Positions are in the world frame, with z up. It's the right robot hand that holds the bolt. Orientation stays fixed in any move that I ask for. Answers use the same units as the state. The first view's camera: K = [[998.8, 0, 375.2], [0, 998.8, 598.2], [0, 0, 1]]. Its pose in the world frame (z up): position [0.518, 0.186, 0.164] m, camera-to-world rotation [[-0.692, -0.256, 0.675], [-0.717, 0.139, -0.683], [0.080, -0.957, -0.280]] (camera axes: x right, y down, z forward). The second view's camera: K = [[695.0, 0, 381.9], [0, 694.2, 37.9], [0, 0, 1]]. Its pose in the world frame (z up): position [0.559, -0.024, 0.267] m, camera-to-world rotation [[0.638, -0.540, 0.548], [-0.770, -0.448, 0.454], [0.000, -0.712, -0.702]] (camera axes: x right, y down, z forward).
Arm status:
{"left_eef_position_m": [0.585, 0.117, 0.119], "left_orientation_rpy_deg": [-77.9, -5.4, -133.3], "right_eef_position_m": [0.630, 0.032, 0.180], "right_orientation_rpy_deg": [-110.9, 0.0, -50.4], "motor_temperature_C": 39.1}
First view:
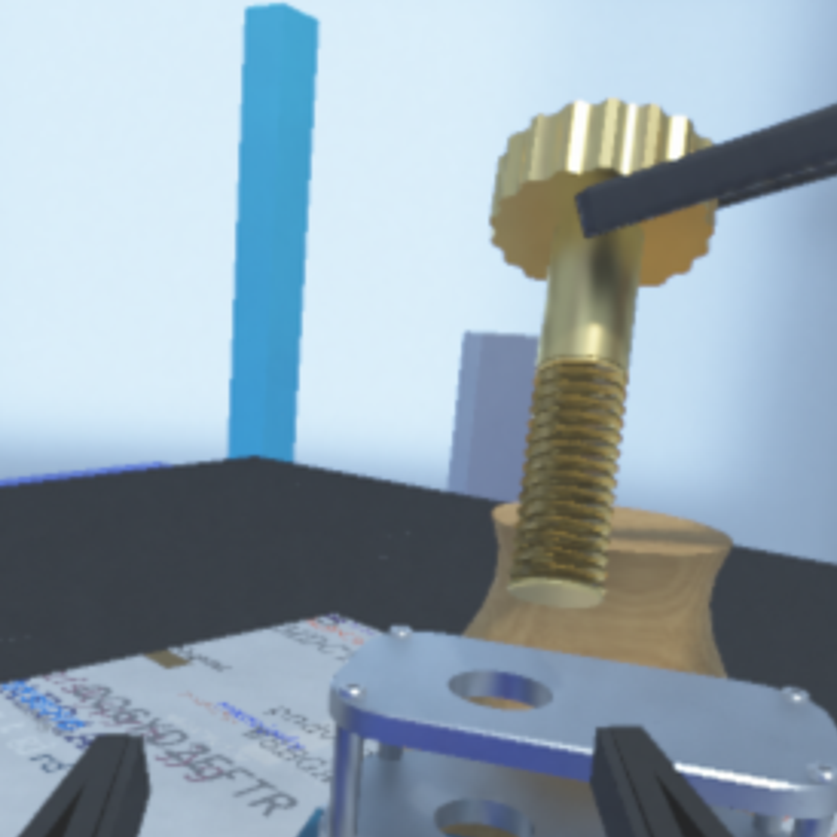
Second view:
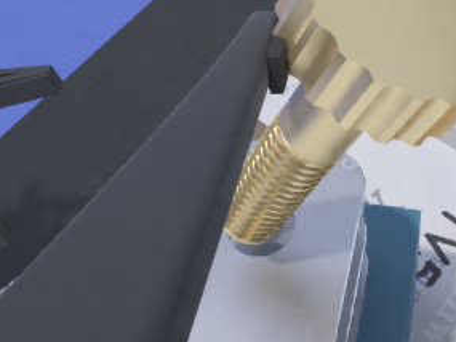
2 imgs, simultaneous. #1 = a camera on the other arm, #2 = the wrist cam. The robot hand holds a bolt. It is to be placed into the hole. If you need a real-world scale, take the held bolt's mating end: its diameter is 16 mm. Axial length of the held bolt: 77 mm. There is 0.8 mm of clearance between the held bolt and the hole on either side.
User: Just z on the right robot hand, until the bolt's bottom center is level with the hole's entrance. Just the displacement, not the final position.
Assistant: [0.000, 0.000, -0.017]
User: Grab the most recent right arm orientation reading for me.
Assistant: [-110.9, 0.0, -50.4]
